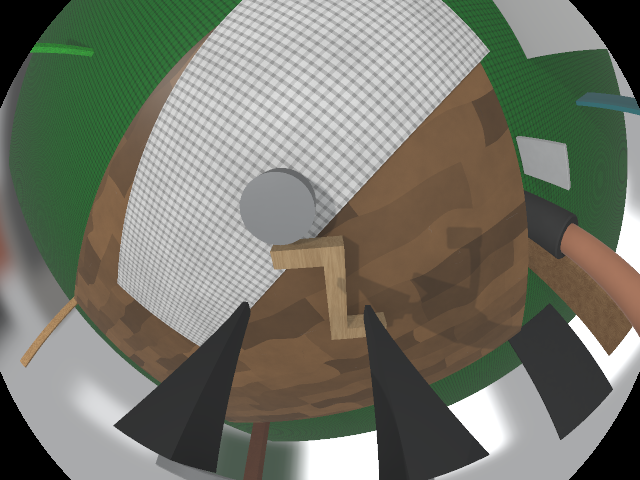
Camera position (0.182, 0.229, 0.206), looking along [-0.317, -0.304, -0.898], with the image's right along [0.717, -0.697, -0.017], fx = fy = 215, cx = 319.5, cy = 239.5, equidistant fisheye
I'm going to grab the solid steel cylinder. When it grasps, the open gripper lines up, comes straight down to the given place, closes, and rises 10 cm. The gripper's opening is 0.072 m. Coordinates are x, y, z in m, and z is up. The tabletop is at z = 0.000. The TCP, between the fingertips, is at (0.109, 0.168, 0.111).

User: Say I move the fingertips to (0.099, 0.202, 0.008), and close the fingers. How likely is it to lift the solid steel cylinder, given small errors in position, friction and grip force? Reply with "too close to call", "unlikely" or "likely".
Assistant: too close to call

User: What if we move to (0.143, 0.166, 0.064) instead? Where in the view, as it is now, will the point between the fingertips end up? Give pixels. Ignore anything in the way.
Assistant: (343, 243)

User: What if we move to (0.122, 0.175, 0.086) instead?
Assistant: (314, 268)

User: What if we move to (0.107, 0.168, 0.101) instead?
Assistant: (304, 300)

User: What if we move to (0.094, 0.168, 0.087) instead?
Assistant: (293, 297)

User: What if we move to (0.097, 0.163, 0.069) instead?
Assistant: (303, 283)

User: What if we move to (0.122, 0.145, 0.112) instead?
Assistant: (345, 319)

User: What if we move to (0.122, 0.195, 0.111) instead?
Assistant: (285, 272)

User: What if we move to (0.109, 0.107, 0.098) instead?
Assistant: (363, 336)
